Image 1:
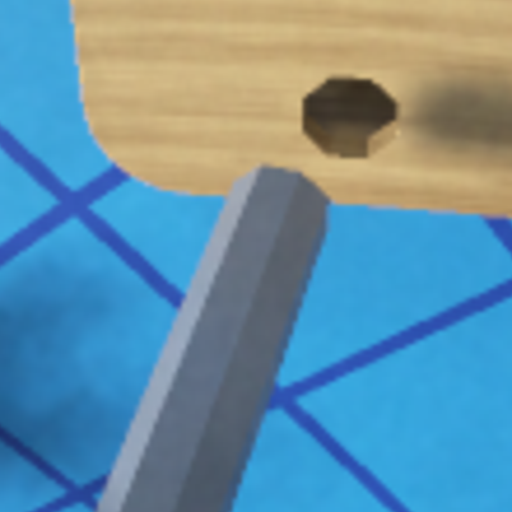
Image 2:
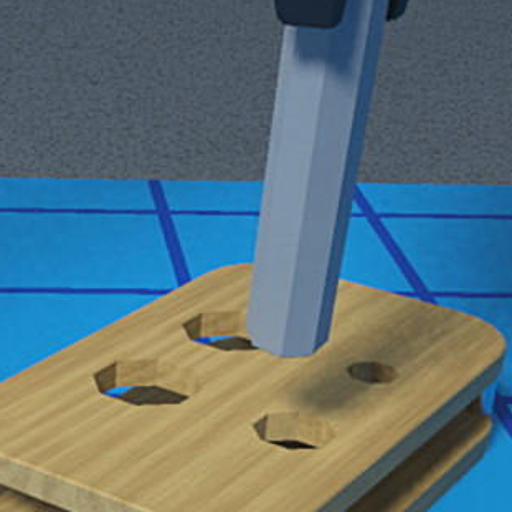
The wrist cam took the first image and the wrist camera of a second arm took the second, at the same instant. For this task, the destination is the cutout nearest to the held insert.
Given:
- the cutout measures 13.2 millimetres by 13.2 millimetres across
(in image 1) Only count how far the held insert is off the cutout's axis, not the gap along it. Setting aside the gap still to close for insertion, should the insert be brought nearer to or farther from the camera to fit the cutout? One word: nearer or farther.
nearer
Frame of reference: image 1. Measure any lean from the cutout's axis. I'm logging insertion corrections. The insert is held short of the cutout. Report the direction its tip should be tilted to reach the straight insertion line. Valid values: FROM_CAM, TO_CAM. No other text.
FROM_CAM
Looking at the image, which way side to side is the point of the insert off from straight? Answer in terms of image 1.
Right
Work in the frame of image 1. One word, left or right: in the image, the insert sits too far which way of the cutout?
left
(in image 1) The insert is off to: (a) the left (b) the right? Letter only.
a
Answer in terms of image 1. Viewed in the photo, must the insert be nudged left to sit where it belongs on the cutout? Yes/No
No
